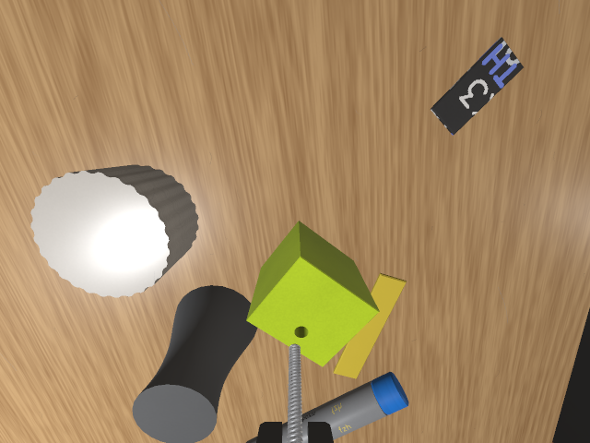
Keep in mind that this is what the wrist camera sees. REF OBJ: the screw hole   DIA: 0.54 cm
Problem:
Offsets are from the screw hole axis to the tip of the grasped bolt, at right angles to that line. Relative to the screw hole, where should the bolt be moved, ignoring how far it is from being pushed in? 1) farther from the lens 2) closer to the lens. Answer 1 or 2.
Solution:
1
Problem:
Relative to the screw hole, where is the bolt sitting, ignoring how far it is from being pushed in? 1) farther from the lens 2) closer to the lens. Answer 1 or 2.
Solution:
2
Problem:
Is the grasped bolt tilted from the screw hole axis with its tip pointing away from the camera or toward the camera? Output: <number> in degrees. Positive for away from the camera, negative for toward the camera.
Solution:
-6
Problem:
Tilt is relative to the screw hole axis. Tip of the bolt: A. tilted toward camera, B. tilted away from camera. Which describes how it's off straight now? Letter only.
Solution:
A
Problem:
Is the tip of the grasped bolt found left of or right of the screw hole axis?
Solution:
Left
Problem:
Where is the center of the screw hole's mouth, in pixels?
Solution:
(301, 332)
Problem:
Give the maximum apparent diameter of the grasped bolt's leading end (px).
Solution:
11 px
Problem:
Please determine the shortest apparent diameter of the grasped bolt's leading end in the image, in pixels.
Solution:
8 px
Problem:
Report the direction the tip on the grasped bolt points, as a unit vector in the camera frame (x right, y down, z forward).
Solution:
[0.00, -0.40, 0.92]
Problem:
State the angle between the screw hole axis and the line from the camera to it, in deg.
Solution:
42°
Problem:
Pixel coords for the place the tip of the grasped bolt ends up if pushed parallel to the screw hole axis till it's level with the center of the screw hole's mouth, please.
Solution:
(294, 327)
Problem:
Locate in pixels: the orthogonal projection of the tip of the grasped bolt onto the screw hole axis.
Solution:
(302, 352)
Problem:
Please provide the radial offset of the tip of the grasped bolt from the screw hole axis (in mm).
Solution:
3 mm
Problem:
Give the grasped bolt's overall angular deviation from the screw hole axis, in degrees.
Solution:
6°
